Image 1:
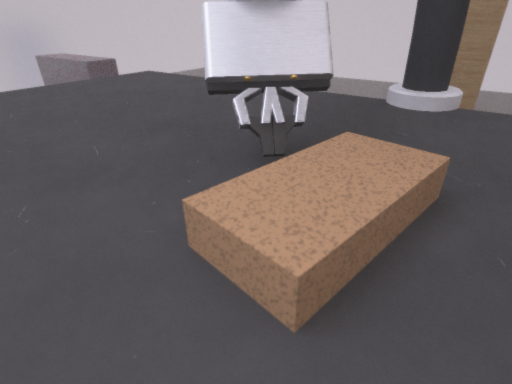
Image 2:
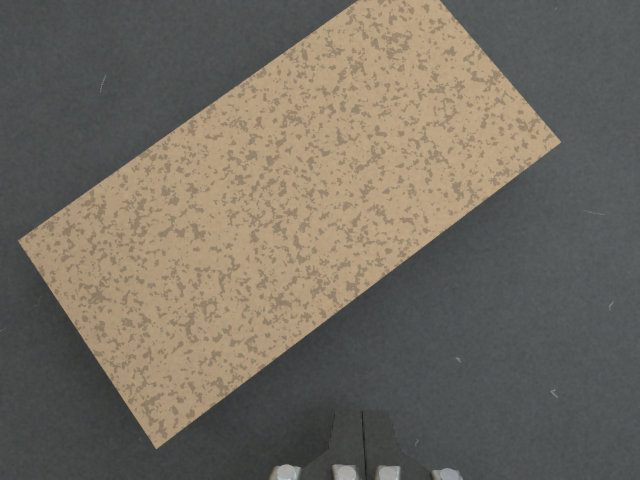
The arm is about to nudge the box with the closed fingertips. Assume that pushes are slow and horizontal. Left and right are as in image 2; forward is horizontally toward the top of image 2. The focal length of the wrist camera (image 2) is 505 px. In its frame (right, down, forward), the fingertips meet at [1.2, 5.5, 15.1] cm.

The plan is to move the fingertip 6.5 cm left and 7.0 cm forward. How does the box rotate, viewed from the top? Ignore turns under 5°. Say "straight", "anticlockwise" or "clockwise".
clockwise

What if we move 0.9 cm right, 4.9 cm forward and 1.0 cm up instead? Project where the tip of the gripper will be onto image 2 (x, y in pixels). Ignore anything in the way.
[390, 257]

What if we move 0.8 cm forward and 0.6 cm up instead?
[362, 398]

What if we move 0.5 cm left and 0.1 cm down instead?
[344, 421]

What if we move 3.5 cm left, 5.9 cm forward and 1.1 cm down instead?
[253, 233]
